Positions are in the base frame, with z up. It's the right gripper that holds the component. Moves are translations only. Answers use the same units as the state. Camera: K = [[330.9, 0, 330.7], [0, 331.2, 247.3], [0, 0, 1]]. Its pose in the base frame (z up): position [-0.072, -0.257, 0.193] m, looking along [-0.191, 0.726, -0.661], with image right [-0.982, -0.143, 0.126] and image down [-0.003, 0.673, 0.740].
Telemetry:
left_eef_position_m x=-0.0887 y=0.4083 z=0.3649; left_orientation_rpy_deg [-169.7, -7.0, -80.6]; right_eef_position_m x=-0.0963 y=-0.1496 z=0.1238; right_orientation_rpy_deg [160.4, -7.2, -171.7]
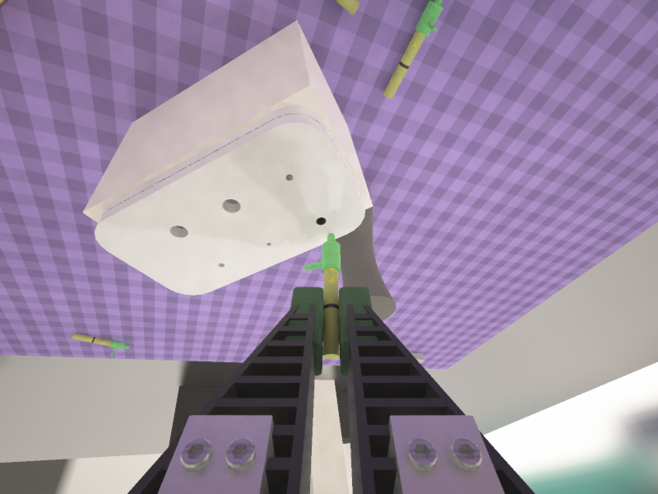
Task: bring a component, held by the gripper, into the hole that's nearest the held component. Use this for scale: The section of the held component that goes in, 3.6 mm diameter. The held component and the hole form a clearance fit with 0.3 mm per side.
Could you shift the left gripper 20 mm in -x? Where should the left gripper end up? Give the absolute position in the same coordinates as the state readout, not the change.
x=-0.1087 y=0.4083 z=0.3649
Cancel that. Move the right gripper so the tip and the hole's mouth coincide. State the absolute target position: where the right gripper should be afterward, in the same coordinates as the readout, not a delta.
x=-0.0913 y=-0.1554 z=0.1216
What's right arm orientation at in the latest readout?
[160.4, -7.2, -171.7]
